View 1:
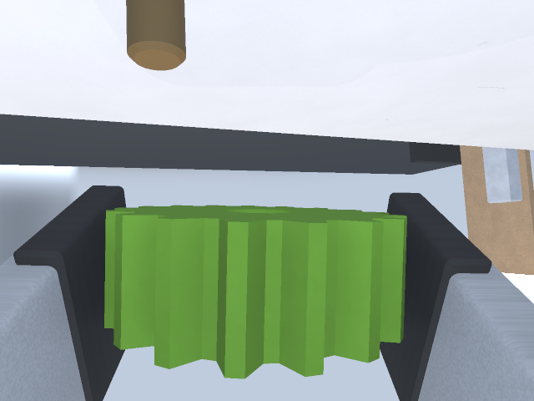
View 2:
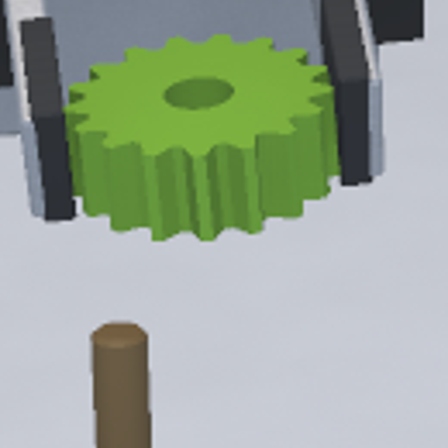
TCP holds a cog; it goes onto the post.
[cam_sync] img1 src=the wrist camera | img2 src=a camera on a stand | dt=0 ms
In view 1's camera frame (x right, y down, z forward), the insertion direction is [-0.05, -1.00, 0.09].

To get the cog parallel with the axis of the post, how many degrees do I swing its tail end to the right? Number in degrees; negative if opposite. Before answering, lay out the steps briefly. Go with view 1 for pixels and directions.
Leading end at [258, 211]
10 mm back along its center line: [256, 280]
If it were straight, that would be at [261, 281]
The difference has a component of 3.6 px to the left
At about 6.97 px/mm, that's 3.6 / 6.97 = 0.5 mm
Its tail end leans asin(0.5 / 10) = 3° that way, so its leading end points to the right
Answer: 3
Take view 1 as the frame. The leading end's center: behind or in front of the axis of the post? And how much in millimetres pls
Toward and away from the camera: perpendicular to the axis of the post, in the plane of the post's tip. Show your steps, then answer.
View 1: leading end at [258, 211], post at [157, 60]
View 2: leading end at [207, 177], post at [118, 330]
Let g be the gap along the axis, d the offset away from view 1's camera, and s the offset to the right in view 1
s ≈ 14.1 mm
In view 1 it looks 19.2 mm out along the axis: 0.91 g + 0.42 d - 0.05 s = 19.2
In view 2 it looks 22.6 mm out along the axis: 0.92 g - 0.4 d - 0.03 s = 22.6
Solving: g = 23.5 mm, d = -3.5 mm
Answer: In front, 3.5 mm
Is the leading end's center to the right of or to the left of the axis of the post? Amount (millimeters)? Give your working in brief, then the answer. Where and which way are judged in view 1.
Leading end at [258, 211], post at [157, 60]
Gap along the axis ≈ 23.7 mm
Pushed straight on, it lands at [251, 52]
Its miss has a component of 94.6 px to the right
Scale that way ≈ 6.73 px/mm
Offset = 94.6 / 6.73 = 14.1 mm
Answer: Right, 14.1 mm
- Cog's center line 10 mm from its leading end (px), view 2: [201, 118]
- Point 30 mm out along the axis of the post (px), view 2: [110, 147]
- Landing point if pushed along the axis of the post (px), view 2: [212, 320]
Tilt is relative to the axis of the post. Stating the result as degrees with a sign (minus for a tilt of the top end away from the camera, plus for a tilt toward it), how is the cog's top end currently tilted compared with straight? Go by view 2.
+7°
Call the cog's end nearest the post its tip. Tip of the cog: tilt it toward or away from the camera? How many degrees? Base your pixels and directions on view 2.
Toward, 7°
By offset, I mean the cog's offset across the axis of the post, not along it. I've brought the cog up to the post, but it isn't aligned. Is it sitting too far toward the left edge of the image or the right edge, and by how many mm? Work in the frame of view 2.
The right edge, 14.3 mm
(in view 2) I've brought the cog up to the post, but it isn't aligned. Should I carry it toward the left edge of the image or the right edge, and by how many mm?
The left edge, 14.3 mm
